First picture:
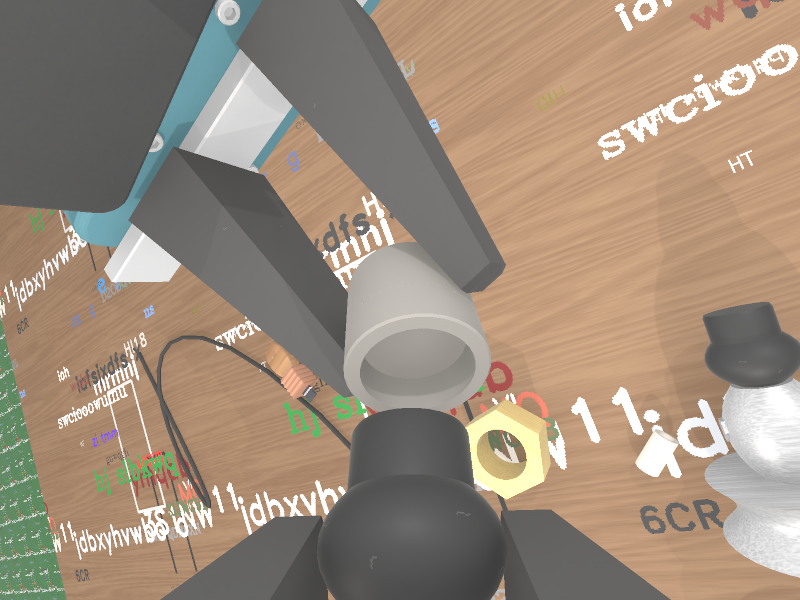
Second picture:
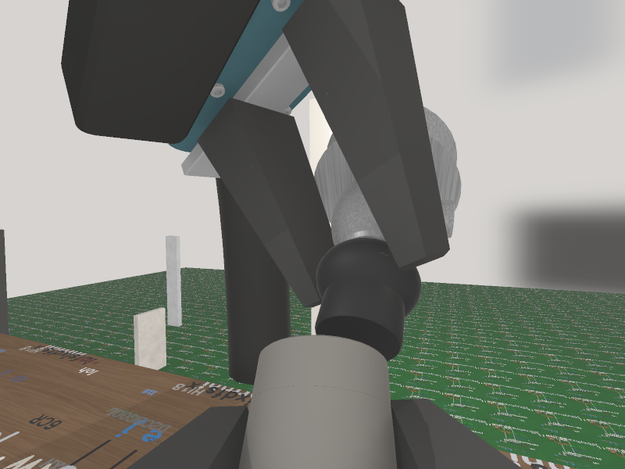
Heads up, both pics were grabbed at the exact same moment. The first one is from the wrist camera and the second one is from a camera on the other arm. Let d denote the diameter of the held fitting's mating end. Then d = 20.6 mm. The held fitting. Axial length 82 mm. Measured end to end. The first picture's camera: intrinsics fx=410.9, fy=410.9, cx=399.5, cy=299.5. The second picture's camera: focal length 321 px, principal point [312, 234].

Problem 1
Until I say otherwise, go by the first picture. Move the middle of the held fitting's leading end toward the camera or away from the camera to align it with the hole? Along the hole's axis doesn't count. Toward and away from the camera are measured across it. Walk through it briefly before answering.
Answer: The first picture: tip at [409, 433], hole at [418, 372]
The second picture: tip at [356, 341], hole at [322, 363]
Let g be the gap along the axis, d the offset away from the first picture's camera, and s the offset to the right in the first picture
s ≈ -2.7 mm
In the first picture it looks 10.5 mm out along the axis: 0.74 g + 0.68 d + 0.02 s = 10.5
In the second picture it looks 5.2 mm out along the axis: 0.93 g - 0.25 d - 0.26 s = 5.2
Solving: g = 7.0 mm, d = 7.9 mm
Answer: toward
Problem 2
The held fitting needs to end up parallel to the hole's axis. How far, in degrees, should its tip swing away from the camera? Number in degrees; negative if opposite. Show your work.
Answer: If it were straight, the held fitting would be seen about 55° from end-on
It's seen about 66° from end-on
Its tail end leans 66 - 55 = 11° away from the camera, so its tip points toward the camera
Answer: 11
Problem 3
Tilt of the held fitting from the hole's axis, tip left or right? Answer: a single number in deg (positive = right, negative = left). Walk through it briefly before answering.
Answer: Tip at [409, 433]
20 mm back along its center line: [412, 565]
If it were straight, that would be at [421, 557]
The difference has a component of 11.1 px left
At about 7.01 px/mm, that's 11.1 / 7.01 = 1.6 mm
Its tail end leans asin(1.6 / 20) = 5° that way, so its tip points right
Answer: 5
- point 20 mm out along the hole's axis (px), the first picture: [432, 477]
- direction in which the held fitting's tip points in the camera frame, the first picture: [0.00, -0.74, 0.67]
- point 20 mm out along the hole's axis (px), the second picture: [326, 283]
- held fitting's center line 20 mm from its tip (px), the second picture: [367, 276]
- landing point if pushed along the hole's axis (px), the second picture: [357, 371]
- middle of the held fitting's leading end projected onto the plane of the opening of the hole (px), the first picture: [406, 402]
